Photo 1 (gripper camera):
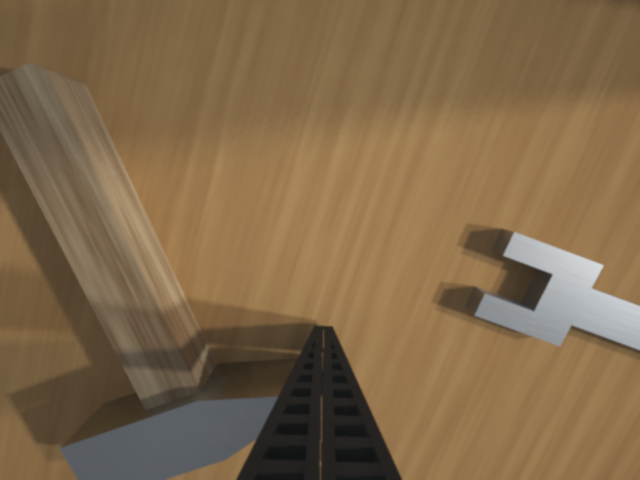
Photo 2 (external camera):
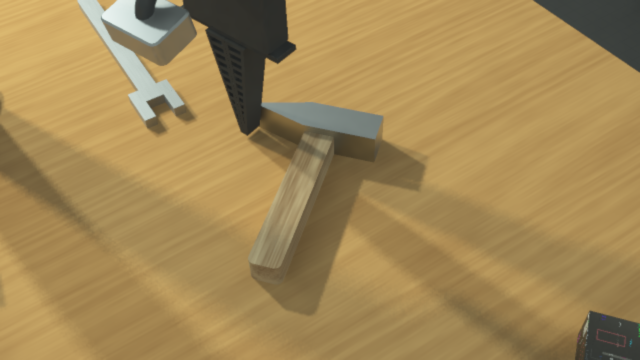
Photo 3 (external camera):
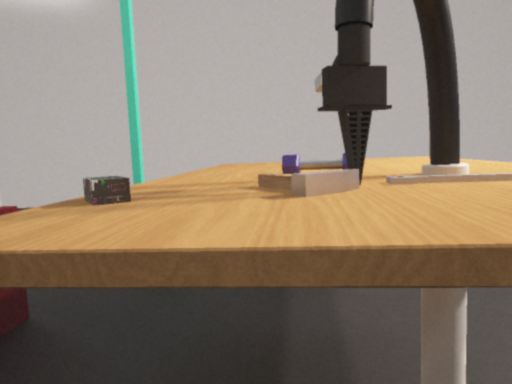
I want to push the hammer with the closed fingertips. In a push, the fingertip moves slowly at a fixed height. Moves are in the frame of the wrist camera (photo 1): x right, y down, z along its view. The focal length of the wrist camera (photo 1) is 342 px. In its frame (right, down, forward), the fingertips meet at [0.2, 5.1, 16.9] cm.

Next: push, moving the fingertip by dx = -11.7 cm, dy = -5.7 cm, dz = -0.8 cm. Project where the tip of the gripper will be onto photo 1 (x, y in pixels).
[75, 225]

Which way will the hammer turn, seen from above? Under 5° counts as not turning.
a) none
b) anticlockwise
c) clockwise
b
